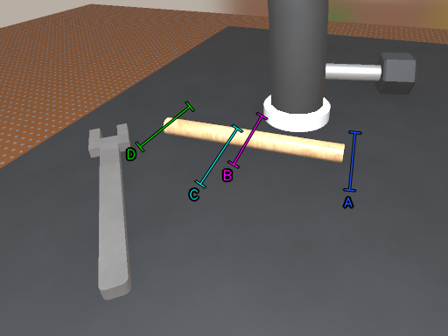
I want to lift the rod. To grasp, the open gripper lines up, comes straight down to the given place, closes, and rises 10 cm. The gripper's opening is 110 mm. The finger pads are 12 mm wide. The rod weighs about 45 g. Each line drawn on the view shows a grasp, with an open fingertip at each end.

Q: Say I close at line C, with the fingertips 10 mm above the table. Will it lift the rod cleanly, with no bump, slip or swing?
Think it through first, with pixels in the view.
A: Open fingertips: [200, 184] and [237, 128]
Way in: clear.
The fingers overlap it by 11 mm from their tips.
Width at the pads: 21 mm
Once gripped, the pads press on it about 5° from head-on.
Weight: about 45 g
Center of mass: [249, 138], 22 mm horizontally from the middle of where it's gripped
The pads can hold that.
Answer: Yes.
